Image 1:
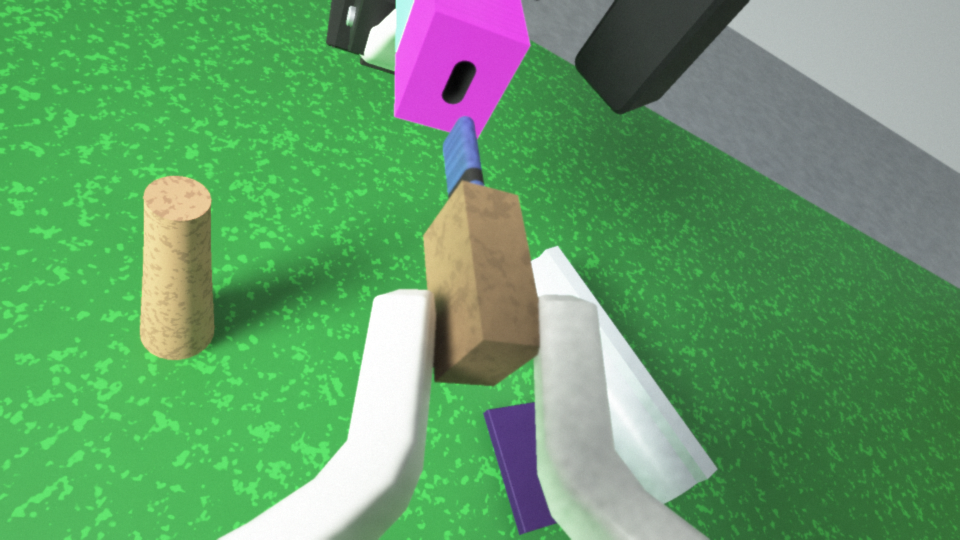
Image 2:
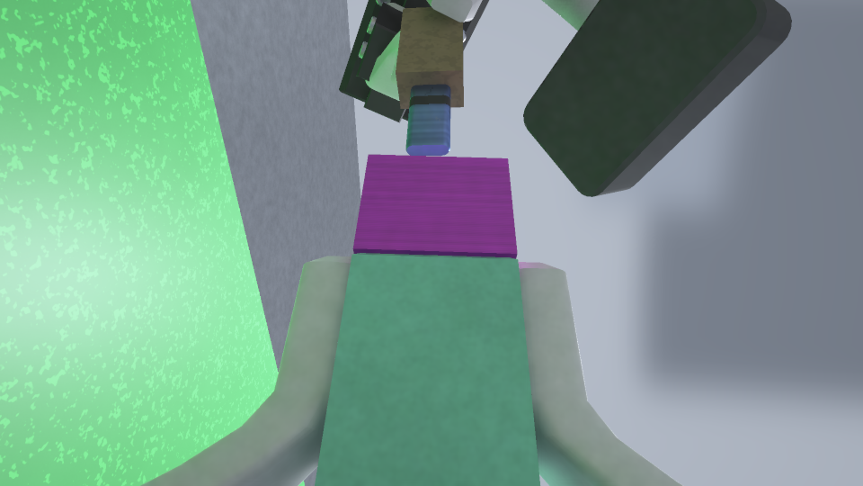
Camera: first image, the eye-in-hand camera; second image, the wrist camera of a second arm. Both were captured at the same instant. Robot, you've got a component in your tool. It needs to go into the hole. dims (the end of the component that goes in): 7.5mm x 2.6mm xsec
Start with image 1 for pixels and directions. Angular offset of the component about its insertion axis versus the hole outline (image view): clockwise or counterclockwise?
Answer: clockwise
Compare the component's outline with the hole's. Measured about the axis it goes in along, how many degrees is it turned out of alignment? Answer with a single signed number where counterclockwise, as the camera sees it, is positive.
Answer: -4 degrees
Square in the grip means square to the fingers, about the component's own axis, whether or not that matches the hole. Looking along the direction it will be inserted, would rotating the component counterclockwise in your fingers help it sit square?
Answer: Yes
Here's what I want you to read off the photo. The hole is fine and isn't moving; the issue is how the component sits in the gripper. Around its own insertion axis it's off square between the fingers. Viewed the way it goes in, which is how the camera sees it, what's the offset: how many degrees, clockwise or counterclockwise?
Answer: 28 degrees clockwise
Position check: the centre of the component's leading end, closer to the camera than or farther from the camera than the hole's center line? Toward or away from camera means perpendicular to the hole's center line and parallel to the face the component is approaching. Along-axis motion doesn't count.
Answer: Farther
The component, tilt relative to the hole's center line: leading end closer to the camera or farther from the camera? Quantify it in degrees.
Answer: 1° closer
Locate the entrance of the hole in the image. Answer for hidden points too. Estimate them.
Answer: (458, 83)
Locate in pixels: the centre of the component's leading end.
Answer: (458, 133)
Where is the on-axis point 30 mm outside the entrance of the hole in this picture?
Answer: (471, 235)
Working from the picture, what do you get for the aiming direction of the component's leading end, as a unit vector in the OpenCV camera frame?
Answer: [-0.12, -0.85, 0.52]
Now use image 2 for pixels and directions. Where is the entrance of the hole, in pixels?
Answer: (436, 192)
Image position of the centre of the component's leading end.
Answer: (427, 150)
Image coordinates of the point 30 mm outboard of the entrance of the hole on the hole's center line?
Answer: (440, 79)
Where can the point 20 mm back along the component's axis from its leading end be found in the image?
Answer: (431, 76)
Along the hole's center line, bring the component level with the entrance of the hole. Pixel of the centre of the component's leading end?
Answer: (425, 192)
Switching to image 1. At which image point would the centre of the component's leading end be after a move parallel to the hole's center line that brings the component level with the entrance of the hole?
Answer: (454, 91)
